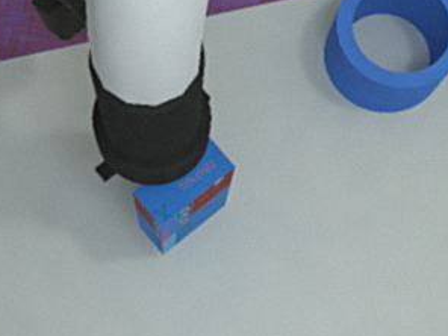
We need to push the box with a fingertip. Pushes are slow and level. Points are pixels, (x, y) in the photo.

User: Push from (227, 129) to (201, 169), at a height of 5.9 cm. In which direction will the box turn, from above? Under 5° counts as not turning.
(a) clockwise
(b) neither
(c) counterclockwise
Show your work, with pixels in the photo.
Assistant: In the photo, it goes mostly down.
The center of mass is at (183, 199).
The push's line passes through the center of mass.
Pushing down, through the center of mass, slides it with almost no turn.
Answer: b
